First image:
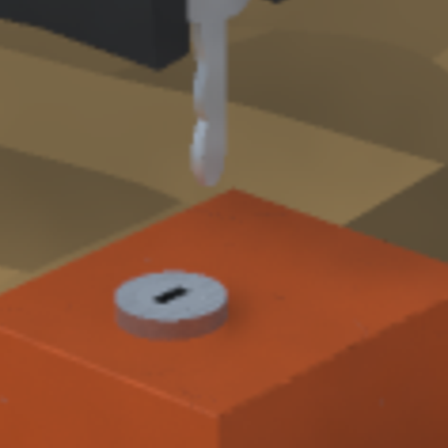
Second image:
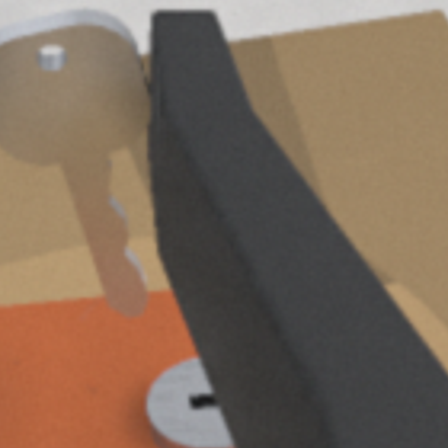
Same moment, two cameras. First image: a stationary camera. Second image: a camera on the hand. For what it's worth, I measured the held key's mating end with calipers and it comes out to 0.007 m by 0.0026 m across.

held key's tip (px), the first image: x=207, y=184
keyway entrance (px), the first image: x=170, y=295
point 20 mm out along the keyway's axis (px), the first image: x=168, y=198
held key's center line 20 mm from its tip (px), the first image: x=207, y=80
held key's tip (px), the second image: x=135, y=310
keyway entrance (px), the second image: x=214, y=400
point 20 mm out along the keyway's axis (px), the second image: x=204, y=300
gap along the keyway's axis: 19.3 mm
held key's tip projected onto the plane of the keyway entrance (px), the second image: x=147, y=406
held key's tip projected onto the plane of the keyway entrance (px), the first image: x=209, y=277
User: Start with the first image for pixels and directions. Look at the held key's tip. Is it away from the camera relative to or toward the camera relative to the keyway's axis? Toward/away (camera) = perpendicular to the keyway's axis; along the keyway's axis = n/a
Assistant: away
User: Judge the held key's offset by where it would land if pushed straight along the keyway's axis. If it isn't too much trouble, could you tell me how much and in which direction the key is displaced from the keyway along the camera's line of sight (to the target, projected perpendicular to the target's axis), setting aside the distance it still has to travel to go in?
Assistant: 7.6 mm away from the camera
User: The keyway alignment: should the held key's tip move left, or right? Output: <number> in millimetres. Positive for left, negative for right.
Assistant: 7.3
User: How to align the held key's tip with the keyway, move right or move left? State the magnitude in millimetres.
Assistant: 7.3 mm left
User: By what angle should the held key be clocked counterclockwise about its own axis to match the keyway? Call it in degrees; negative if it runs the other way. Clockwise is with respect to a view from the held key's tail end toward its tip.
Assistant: 0
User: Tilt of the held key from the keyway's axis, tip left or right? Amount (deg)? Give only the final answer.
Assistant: 2° left
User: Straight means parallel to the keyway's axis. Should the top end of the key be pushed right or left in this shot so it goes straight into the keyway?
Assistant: Left.
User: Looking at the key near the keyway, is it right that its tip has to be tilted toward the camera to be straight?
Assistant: No
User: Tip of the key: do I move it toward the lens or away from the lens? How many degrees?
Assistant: Away from the lens, 9°
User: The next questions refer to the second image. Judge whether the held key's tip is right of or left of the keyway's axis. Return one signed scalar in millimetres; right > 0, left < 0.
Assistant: -10.5
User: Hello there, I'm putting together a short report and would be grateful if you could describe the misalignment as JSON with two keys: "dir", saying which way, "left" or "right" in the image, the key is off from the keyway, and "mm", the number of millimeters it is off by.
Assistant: {"dir": "left", "mm": 10.5}
